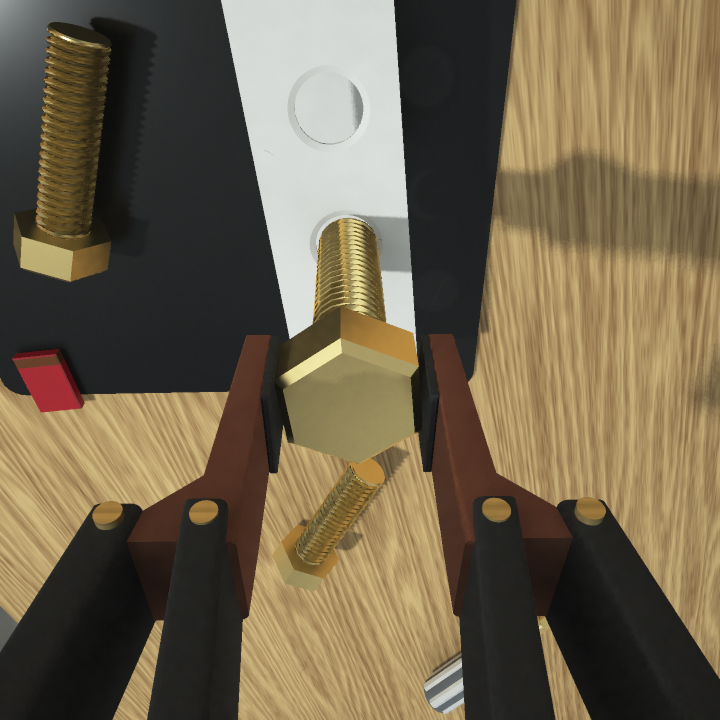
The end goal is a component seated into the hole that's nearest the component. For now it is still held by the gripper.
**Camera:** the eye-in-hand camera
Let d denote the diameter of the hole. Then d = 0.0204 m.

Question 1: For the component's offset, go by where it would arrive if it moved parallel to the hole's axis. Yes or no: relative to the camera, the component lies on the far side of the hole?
No
